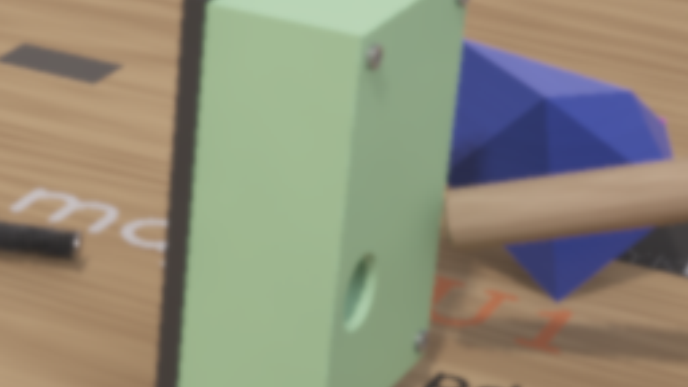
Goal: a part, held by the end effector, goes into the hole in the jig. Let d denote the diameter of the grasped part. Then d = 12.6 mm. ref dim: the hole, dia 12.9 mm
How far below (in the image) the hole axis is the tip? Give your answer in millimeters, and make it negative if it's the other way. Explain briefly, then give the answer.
Tip at [449, 221], hole at [360, 292]
Gap along the axis ≈ 2.1 mm
Pushed straight in, it lands at [440, 218]
Its miss has a component of 91.3 px up in the image
Scale that way ≈ 5.0 px/mm
Offset = 91.3 / 5.0 = 18.3 mm
=> -18.3

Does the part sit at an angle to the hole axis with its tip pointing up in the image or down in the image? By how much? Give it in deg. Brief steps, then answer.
Tip at [449, 221]
30 mm back along its center line: [598, 201]
If it were straight, that would be at [593, 257]
The difference has a component of 55.7 px up in the image
At about 5.01 px/mm, that's 55.7 / 5.01 = 11.1 mm
Its rear end leans asin(11.1 / 30) = 22° that way, so its tip points down in the image
=> 22° down

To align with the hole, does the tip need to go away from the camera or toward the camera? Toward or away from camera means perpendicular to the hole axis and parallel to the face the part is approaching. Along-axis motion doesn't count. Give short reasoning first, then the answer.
Tip at [449, 221], hole at [360, 292]
Gap along the axis ≈ 2.1 mm
Pushed straight in, it lands at [440, 218]
Its miss has a component of 58.1 px away from the camera
Scale that way ≈ 1.57 px/mm
Offset = 58.1 / 1.57 = 37.0 mm
=> Toward

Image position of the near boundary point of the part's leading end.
[443, 218]

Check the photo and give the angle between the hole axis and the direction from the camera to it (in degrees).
72

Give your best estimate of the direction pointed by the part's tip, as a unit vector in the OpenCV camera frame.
[-0.87, 0.15, 0.46]

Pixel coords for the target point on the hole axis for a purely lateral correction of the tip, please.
[370, 294]
